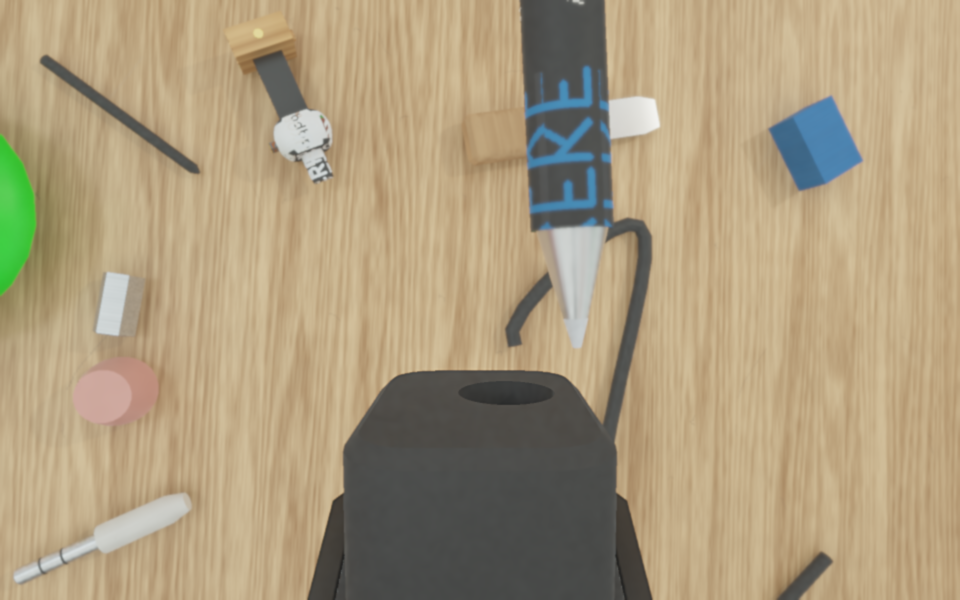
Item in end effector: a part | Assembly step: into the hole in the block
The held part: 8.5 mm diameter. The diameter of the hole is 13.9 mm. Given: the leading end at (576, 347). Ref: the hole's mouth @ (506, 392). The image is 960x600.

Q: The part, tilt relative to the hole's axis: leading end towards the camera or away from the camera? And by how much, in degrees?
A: Towards, 1.4°

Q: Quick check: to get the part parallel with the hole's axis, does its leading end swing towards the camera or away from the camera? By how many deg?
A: Away, 1.4°

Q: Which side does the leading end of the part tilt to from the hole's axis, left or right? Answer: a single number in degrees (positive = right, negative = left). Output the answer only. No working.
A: 3.3

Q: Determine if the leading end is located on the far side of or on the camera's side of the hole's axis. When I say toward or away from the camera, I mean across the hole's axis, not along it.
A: Camera's side

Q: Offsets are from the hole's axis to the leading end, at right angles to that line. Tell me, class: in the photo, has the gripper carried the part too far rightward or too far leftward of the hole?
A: It has carried it too far rightward.

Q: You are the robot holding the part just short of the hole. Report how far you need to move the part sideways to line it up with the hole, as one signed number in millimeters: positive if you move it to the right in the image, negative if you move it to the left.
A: -8 mm

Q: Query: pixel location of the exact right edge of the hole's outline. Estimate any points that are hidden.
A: (554, 393)

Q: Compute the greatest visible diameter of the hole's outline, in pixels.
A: 96 px

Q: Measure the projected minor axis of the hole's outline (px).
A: 24 px

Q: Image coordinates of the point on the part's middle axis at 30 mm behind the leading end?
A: (563, 51)

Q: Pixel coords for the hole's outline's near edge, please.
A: (503, 405)

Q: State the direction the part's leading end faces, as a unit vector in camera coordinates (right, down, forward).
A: [0.05, 1.00, 0.07]

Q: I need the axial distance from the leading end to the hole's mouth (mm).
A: 11 mm

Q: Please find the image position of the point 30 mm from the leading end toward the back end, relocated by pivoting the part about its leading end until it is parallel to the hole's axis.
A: (581, 48)

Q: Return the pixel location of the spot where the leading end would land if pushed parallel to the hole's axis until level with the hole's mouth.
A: (575, 447)
